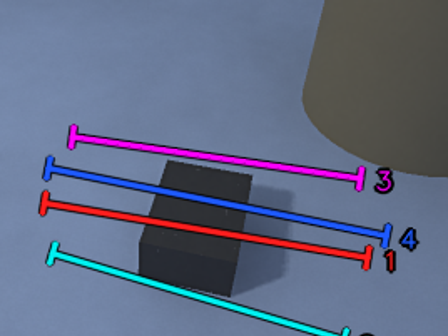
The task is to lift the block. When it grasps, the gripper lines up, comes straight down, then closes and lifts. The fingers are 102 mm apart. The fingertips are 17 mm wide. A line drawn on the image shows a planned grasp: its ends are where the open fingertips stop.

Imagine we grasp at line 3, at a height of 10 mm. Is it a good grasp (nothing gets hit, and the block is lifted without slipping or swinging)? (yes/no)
no
